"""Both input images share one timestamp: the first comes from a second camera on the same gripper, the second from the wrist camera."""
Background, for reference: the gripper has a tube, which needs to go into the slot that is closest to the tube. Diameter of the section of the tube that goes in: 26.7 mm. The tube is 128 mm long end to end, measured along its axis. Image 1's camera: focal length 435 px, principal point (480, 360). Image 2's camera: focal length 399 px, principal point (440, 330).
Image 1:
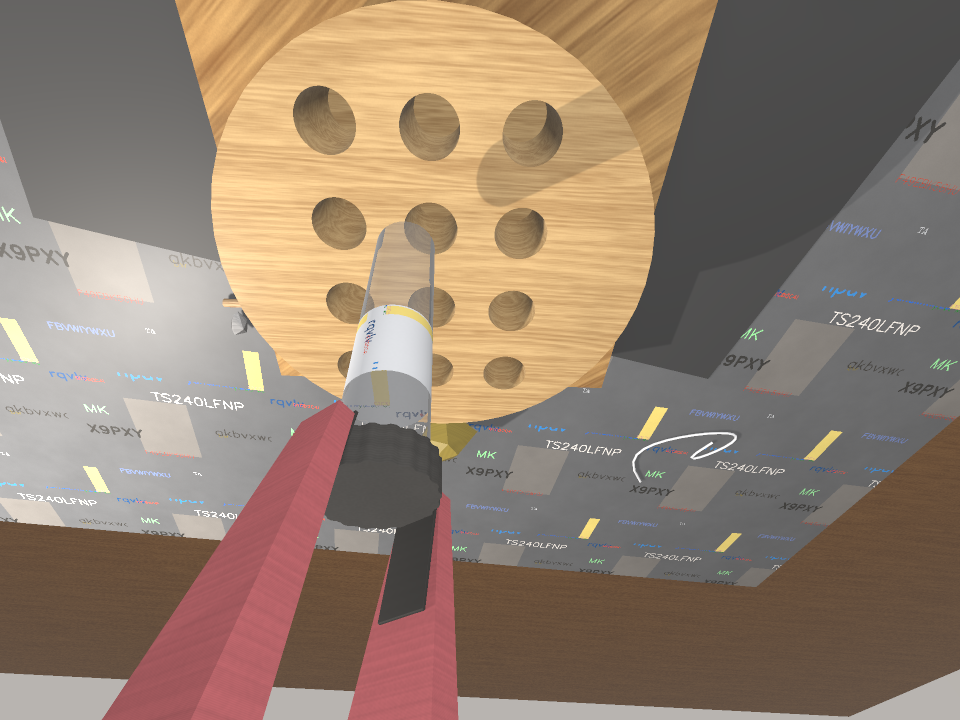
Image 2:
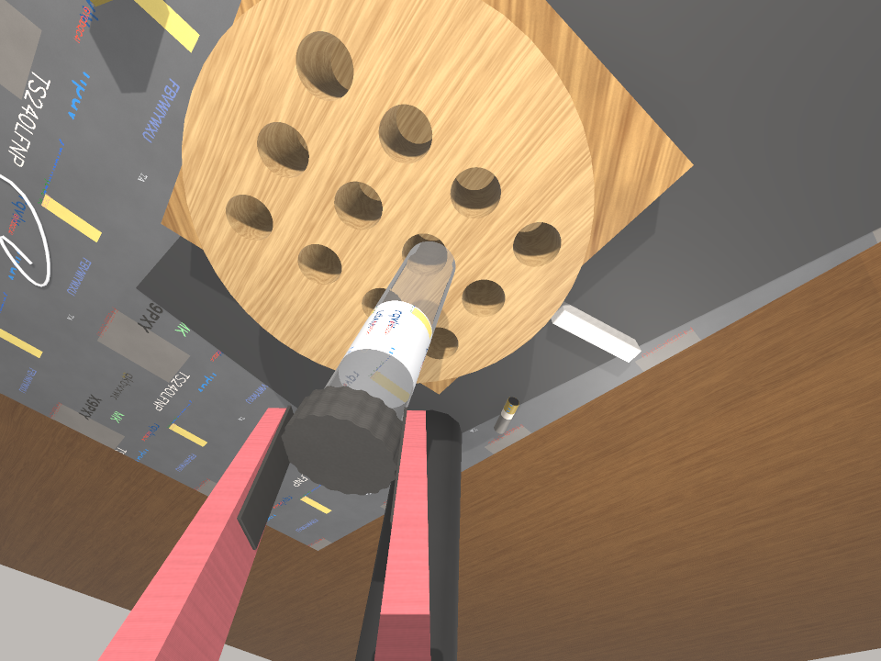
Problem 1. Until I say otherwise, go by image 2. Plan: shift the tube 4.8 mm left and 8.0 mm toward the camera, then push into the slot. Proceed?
Not yet. That move goes the wrong way. Swing the tube's rear end 7° right, pivoting on its tip. Move the tube 4.8 mm left and 8.0 mm away from the camera. Then push it straight in.
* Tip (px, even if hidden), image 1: (406, 247)
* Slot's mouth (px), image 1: (430, 229)
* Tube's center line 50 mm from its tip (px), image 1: (398, 312)
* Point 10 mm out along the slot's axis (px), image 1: (429, 236)
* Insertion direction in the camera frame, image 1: [-0.01, -0.61, 0.79]
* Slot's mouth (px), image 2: (424, 255)
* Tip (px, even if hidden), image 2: (431, 264)
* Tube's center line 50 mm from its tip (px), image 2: (408, 312)
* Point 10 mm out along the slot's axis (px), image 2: (422, 262)
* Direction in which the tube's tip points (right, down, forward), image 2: [0.18, -0.55, 0.81]
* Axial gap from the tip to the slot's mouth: 26.4 mm
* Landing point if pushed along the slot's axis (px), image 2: (435, 245)
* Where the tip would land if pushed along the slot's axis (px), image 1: (412, 226)
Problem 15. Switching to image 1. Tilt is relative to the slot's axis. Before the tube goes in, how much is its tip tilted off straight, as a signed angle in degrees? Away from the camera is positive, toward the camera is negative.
-4°
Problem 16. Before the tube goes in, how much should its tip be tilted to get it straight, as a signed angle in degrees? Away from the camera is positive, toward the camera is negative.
+4°
